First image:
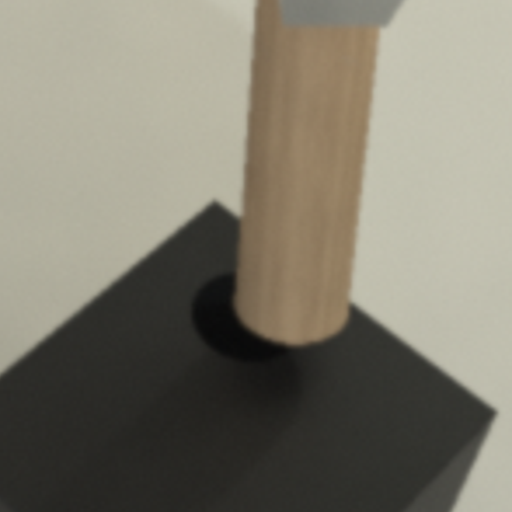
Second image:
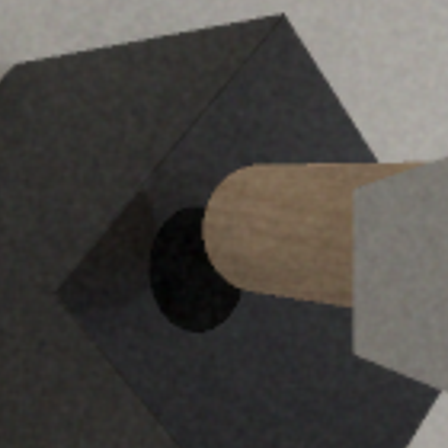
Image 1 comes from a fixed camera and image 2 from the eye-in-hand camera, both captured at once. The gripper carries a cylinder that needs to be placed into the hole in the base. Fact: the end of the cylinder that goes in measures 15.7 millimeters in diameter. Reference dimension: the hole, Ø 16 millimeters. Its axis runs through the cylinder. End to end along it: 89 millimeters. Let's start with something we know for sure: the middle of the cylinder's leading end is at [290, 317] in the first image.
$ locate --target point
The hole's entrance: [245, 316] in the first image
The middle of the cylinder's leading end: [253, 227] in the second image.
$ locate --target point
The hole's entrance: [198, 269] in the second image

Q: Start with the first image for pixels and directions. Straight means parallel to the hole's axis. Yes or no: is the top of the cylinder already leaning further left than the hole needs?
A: yes

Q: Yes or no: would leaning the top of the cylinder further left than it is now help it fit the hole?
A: no

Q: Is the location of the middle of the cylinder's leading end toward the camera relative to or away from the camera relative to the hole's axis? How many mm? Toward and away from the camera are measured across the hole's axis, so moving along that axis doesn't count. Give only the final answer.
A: 2.4 mm toward

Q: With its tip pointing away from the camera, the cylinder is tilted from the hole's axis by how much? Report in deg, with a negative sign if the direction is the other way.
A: -13.8

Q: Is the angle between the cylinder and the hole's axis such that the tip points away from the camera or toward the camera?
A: Toward
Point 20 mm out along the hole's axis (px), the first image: [266, 230]
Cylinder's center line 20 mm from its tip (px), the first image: [300, 201]
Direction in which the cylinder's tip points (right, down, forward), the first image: [0.01, 0.85, 0.53]
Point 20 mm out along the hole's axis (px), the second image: [311, 269]
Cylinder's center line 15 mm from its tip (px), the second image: [312, 232]
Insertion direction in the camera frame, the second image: [-0.67, 0.01, 0.74]
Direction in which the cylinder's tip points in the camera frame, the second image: [-0.45, -0.04, 0.89]
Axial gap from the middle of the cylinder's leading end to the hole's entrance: 5.7 mm
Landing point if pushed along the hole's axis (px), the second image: [223, 228]
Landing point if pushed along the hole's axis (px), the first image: [284, 340]

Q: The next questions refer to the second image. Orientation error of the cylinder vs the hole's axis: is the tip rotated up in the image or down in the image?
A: Up

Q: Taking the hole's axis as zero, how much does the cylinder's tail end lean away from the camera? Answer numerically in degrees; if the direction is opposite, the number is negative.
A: -15.5

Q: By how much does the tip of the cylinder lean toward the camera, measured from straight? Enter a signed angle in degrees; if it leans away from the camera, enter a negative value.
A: -15.5°
